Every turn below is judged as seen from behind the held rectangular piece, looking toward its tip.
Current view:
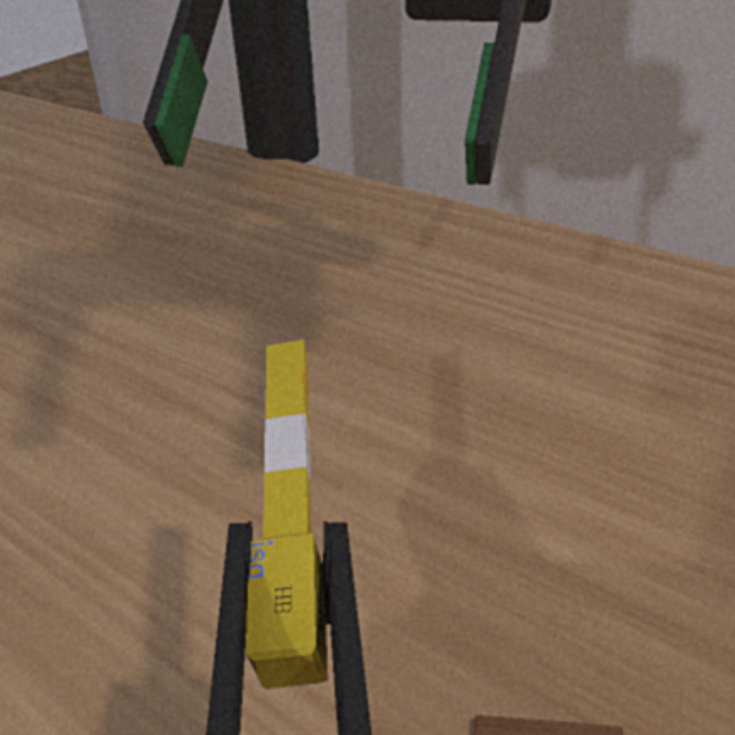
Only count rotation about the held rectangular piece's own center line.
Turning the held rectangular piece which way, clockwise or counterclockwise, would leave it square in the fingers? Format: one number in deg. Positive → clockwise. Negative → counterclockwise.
12

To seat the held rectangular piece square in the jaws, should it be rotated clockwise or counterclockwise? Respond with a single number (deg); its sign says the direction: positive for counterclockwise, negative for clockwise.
-12
